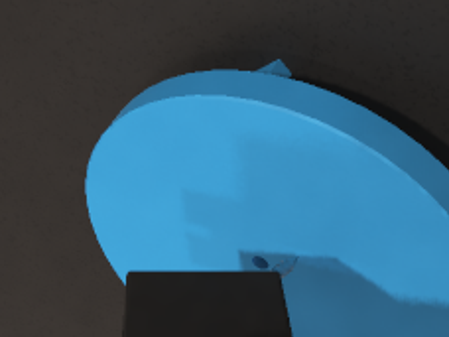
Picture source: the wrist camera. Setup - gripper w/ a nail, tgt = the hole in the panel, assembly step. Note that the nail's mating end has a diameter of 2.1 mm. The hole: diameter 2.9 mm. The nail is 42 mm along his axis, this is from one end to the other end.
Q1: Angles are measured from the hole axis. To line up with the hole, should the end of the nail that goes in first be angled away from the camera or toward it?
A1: toward
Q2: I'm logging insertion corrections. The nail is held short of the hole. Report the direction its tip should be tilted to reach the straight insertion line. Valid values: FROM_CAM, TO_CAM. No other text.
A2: TO_CAM
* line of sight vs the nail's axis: 38°
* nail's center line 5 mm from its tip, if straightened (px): (284, 280)
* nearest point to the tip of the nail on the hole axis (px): (259, 263)
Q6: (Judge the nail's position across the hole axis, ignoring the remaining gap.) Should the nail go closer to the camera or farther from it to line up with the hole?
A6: Farther
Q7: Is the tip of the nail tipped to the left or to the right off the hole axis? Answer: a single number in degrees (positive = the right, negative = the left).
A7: 13
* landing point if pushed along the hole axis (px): (297, 256)
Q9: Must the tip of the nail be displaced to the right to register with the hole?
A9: no
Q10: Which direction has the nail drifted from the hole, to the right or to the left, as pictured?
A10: It has drifted to the right.
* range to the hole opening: 16.1 cm
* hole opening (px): (260, 262)
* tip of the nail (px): (297, 257)
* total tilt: 21°
